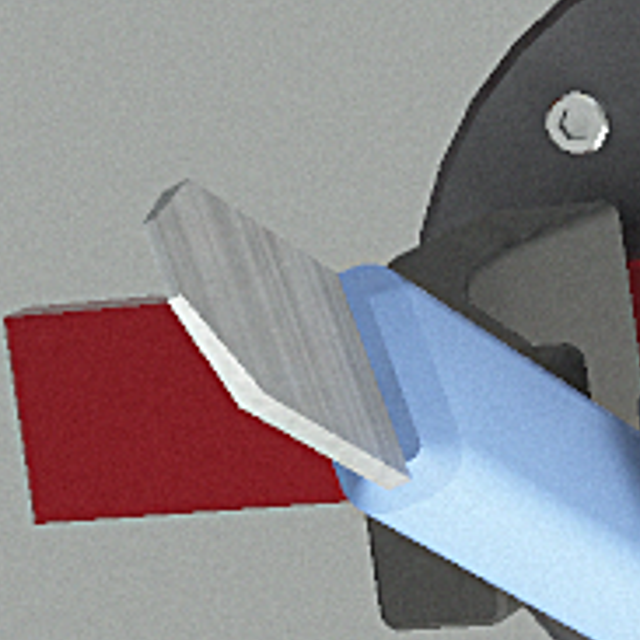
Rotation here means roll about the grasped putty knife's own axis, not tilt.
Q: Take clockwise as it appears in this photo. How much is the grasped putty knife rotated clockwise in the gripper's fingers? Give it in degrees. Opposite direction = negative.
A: -19.7
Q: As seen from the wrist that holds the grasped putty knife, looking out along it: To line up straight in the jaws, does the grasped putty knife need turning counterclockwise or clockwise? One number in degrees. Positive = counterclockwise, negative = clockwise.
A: 19.7
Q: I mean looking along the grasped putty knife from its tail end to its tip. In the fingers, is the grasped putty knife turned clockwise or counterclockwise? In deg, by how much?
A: Clockwise, 19.7°
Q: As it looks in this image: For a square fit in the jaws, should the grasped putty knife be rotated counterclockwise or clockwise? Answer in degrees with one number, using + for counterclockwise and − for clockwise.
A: -19.7
